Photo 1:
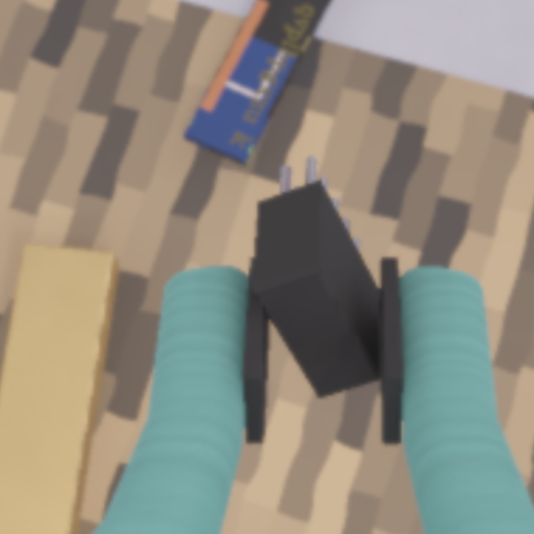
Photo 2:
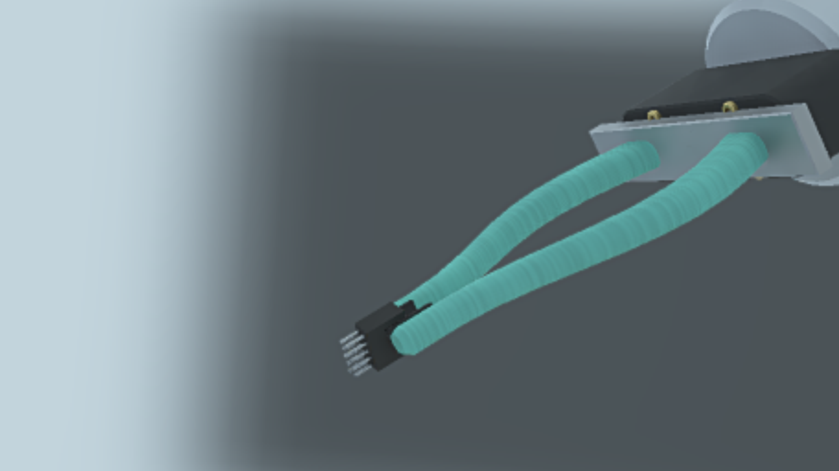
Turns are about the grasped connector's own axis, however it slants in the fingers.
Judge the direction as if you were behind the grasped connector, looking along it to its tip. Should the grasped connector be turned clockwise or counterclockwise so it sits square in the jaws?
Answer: clockwise
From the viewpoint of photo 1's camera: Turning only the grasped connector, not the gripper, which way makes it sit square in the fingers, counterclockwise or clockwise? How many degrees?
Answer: clockwise, 24°
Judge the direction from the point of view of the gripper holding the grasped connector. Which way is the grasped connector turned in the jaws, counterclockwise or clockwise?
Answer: counterclockwise
